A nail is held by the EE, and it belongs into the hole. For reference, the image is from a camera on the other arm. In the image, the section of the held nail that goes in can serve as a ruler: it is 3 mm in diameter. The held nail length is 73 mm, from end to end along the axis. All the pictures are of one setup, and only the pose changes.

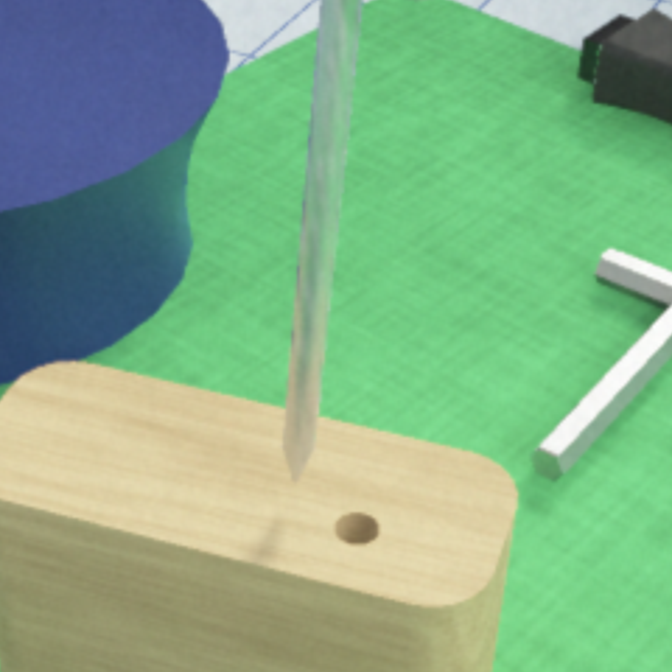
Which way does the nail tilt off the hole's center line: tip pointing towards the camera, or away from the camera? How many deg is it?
away, 2 degrees

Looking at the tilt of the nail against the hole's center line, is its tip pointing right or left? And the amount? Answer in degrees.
left, 4 degrees
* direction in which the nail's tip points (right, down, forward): [-0.08, 0.71, 0.70]
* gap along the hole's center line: 1.9 mm

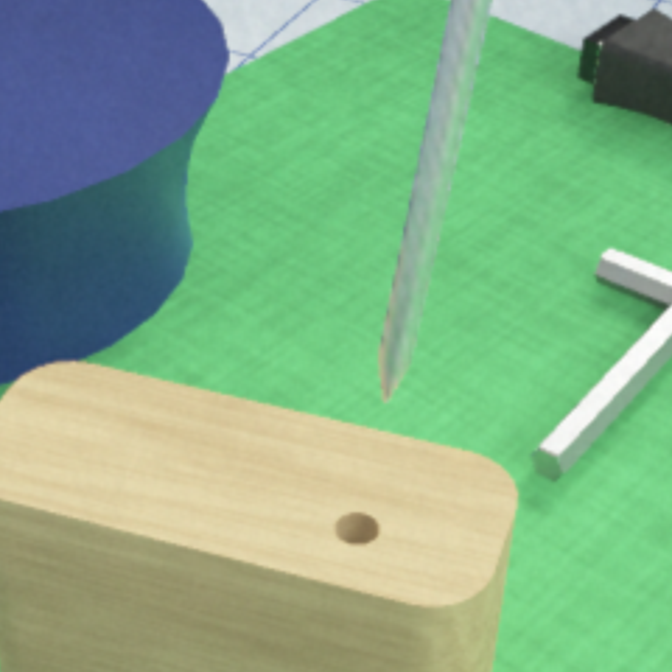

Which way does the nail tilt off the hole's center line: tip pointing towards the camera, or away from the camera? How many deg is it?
towards, 7 degrees

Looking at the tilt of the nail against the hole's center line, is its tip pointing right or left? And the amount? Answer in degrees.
left, 7 degrees
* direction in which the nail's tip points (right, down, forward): [-0.16, 0.80, 0.58]
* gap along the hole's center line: 12.7 mm

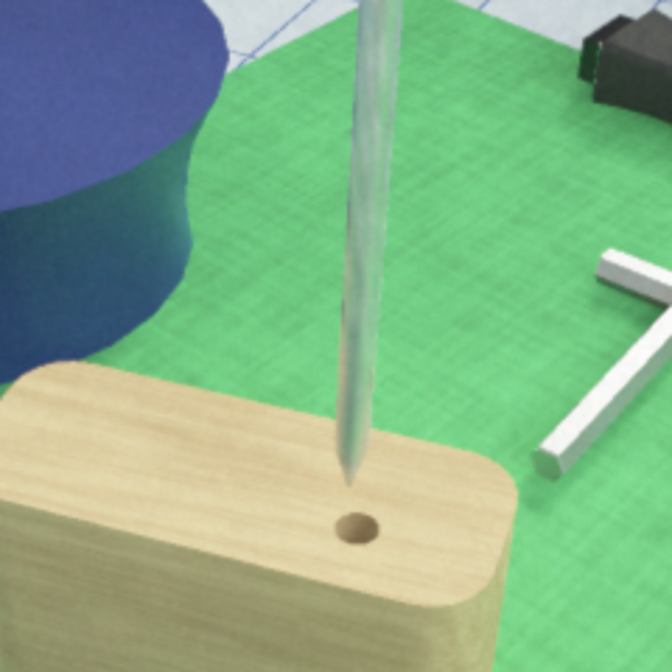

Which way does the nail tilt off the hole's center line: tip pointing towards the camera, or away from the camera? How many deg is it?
towards, 1 degree

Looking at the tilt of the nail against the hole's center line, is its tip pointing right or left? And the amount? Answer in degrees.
left, 1 degree
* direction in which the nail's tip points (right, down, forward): [-0.04, 0.74, 0.67]
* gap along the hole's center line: 6.7 mm

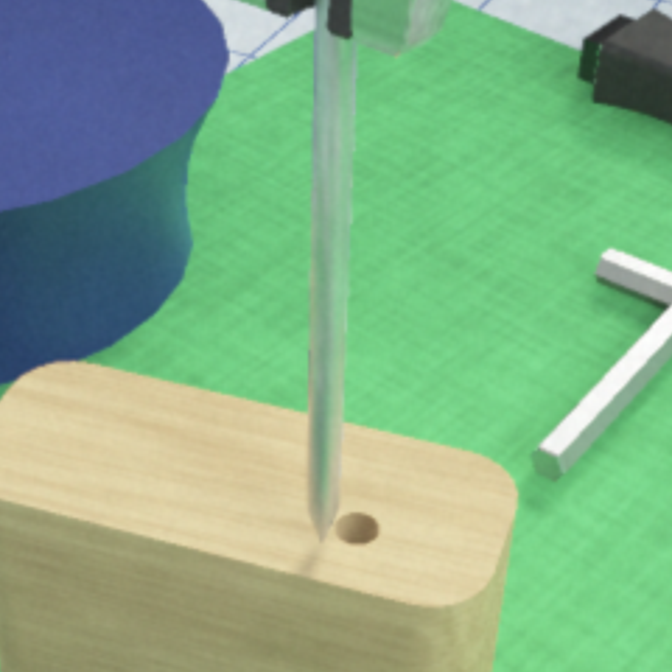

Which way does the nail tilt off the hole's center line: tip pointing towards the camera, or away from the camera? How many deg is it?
0 degrees

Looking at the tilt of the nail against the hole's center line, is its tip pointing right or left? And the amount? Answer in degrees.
0 degrees
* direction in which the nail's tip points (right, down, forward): [-0.02, 0.73, 0.68]
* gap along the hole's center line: 0.1 mm

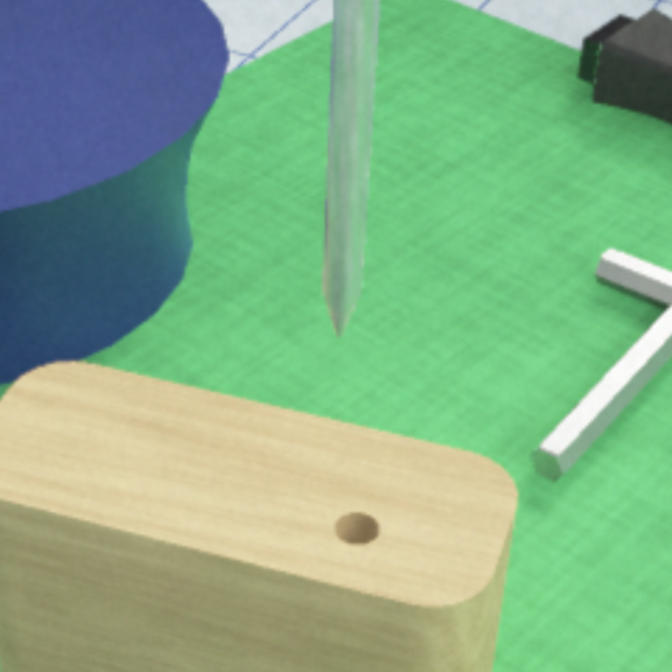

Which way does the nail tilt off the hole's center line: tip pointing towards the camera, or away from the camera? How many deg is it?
away, 2 degrees

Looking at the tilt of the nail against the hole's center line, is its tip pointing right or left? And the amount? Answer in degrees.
left, 1 degree
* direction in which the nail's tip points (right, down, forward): [-0.03, 0.71, 0.71]
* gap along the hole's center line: 26.2 mm

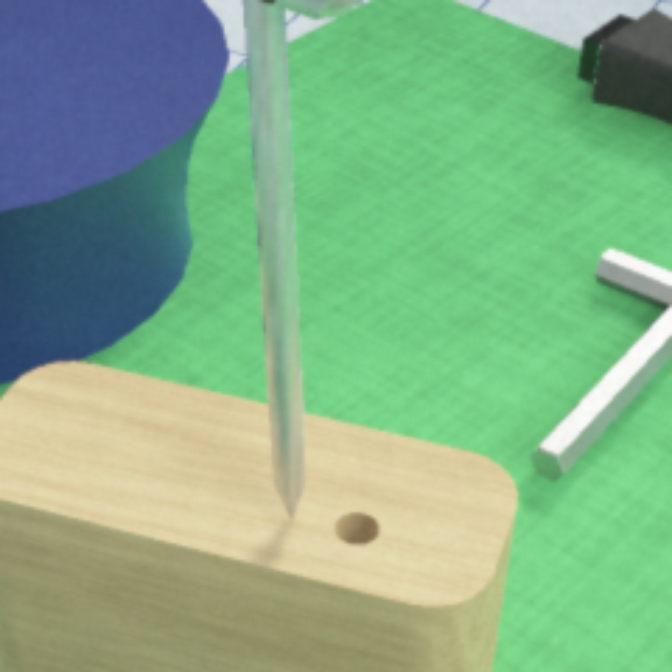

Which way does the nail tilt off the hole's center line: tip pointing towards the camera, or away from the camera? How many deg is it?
towards, 2 degrees

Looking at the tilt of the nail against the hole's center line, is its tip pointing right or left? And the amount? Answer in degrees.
right, 3 degrees
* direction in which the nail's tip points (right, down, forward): [0.02, 0.75, 0.66]
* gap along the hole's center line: 0.2 mm

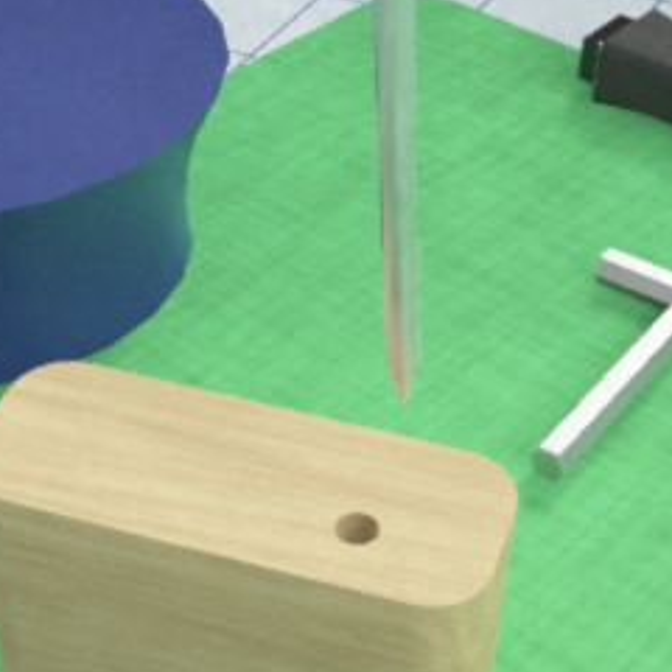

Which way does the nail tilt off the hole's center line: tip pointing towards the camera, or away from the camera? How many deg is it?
away, 2 degrees

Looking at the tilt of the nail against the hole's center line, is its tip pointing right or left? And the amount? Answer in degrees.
right, 4 degrees
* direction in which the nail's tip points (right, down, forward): [0.05, 0.71, 0.70]
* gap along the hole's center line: 10.6 mm

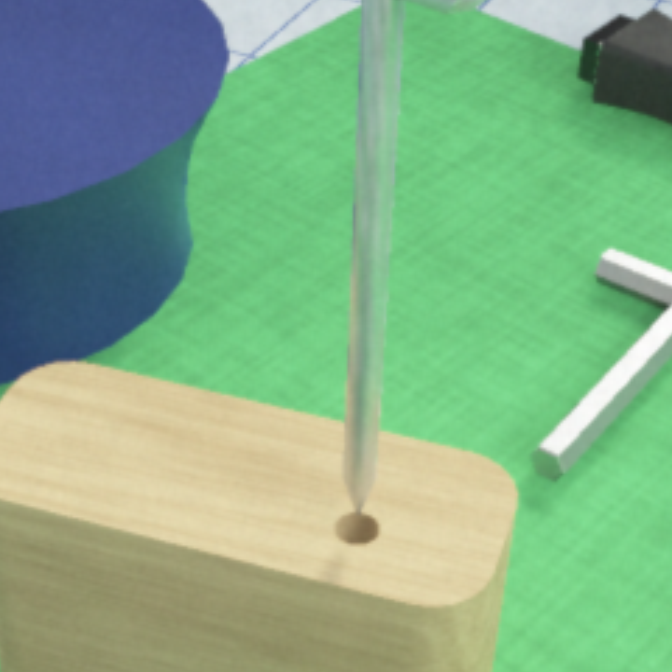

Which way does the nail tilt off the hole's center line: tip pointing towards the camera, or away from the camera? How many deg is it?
0 degrees

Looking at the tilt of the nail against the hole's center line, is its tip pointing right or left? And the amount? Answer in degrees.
0 degrees
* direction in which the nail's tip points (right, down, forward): [-0.02, 0.73, 0.68]
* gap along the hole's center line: 2.0 mm
